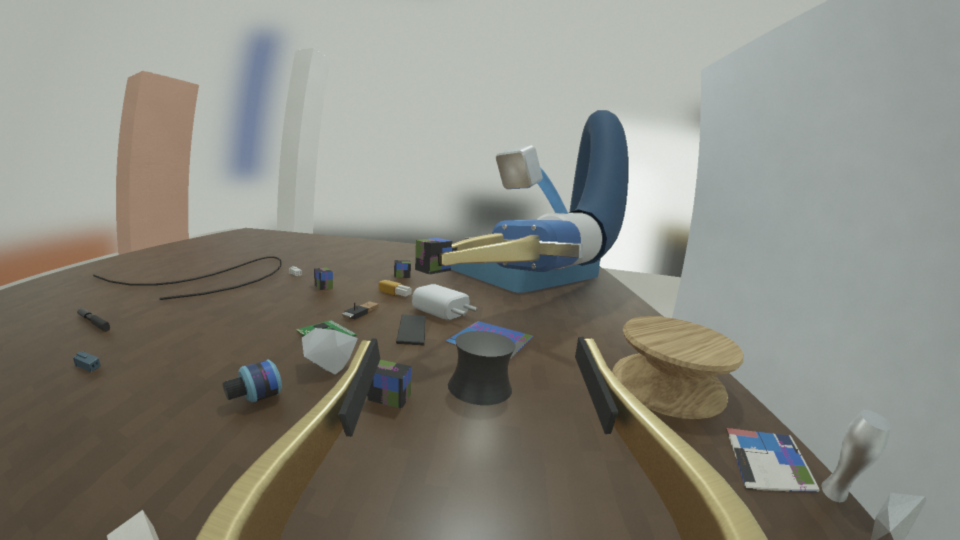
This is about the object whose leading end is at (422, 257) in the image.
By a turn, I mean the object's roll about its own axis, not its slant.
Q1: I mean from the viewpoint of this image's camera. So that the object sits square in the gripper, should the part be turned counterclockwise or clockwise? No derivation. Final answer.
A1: counterclockwise
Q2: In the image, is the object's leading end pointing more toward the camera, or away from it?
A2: toward
